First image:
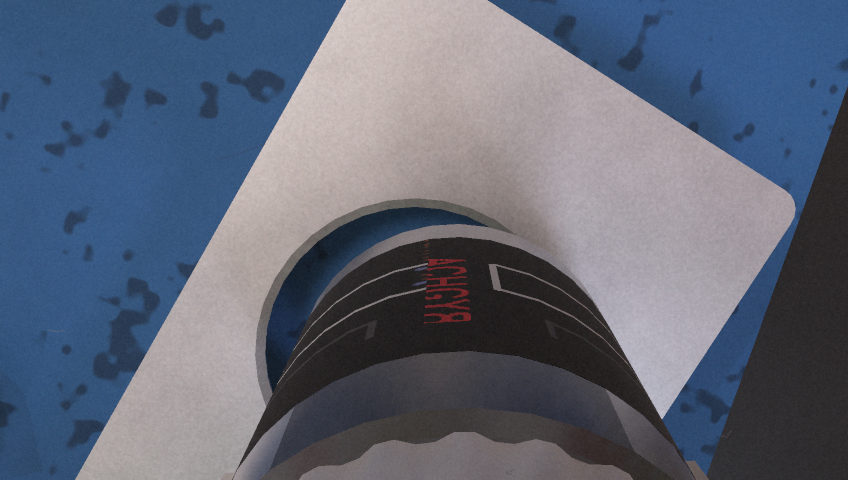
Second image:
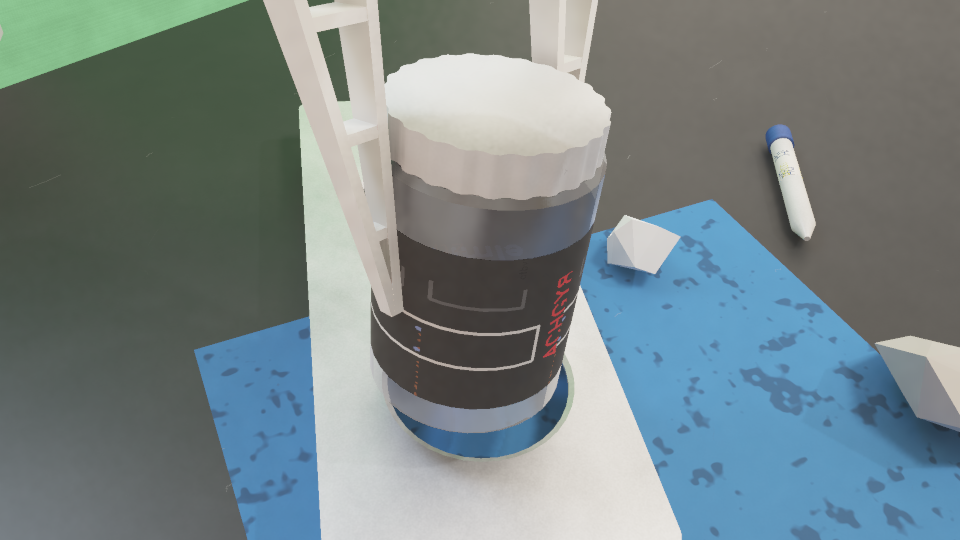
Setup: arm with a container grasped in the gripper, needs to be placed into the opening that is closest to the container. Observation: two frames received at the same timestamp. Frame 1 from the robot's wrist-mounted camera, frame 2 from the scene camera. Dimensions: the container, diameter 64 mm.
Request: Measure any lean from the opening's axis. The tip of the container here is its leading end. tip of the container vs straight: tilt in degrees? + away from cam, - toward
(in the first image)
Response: -2°

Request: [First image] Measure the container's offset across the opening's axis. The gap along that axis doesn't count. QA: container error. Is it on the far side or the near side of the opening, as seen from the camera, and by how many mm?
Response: Far side, 2.0 mm

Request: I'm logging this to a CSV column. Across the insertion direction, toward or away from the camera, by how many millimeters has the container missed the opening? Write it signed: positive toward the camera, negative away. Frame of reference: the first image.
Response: -2.0

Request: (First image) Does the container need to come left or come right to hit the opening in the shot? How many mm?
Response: Left, 7.3 mm

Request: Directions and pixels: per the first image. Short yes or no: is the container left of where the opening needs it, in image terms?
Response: No

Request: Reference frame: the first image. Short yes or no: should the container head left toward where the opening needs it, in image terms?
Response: Yes

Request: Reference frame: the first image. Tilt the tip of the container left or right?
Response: Left

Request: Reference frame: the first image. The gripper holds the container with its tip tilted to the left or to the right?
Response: The tip is tilted to the right.

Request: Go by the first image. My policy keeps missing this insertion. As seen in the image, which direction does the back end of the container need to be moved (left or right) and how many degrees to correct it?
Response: Right, 7 degrees
